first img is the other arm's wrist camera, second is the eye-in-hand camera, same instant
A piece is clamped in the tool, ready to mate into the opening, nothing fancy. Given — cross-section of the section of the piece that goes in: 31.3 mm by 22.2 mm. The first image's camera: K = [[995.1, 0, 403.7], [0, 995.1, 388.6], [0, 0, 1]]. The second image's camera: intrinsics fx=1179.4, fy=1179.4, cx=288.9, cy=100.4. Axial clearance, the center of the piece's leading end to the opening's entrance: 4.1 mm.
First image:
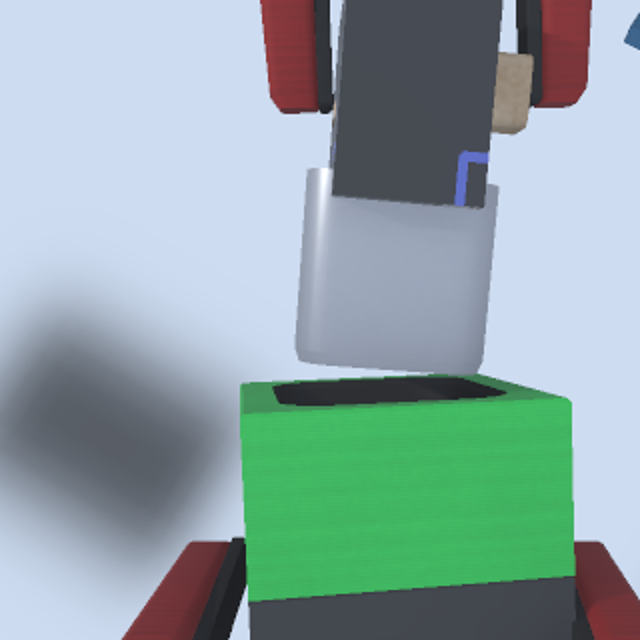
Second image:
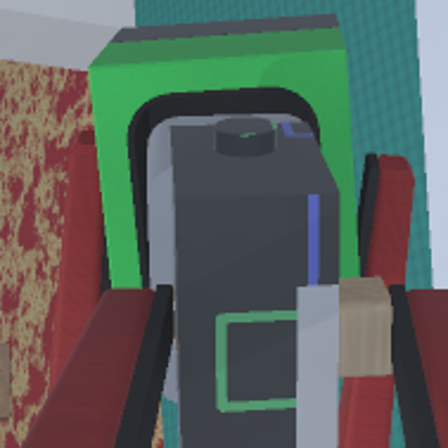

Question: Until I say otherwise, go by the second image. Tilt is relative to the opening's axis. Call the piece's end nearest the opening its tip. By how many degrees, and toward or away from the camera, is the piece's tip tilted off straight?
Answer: 2 degrees, toward the camera.
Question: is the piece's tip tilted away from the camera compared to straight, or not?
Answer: no
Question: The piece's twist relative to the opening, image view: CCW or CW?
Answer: CW
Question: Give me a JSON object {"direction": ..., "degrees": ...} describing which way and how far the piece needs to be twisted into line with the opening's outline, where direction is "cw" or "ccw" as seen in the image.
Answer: {"direction": "ccw", "degrees": 4}
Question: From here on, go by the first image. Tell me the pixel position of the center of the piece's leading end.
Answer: [381, 357]
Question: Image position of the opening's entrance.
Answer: [380, 389]
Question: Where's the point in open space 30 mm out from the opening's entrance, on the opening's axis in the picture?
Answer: [372, 152]
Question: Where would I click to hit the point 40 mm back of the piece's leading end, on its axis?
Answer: [407, 36]
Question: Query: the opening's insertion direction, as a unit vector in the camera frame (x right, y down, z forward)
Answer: [0.03, 1.00, 0.09]
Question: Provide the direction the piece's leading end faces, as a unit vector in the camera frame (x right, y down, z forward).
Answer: [-0.08, 0.99, 0.12]
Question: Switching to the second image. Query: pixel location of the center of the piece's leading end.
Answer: [230, 220]
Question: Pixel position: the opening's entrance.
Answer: [229, 213]
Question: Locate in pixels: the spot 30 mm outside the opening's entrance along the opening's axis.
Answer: [218, 292]
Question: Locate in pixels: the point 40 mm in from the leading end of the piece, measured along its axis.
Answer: [255, 355]
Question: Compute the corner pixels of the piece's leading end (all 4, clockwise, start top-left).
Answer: [150, 119], [306, 115], [305, 314], [157, 321]
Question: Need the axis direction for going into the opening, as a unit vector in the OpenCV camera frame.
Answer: [0.00, -0.22, 0.98]
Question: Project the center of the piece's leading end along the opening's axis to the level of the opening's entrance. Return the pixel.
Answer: [231, 211]
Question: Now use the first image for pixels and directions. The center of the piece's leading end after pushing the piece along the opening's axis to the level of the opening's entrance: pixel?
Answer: [382, 388]
